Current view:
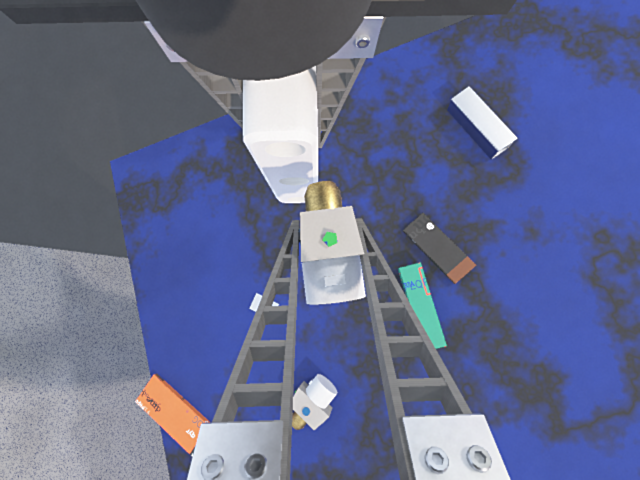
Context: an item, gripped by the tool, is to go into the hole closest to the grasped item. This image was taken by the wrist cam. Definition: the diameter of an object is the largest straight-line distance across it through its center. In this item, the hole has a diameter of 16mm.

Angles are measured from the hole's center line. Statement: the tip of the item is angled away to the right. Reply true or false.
false
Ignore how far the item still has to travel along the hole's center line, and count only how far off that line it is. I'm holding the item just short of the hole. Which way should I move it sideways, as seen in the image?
Left.
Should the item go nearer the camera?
Yes
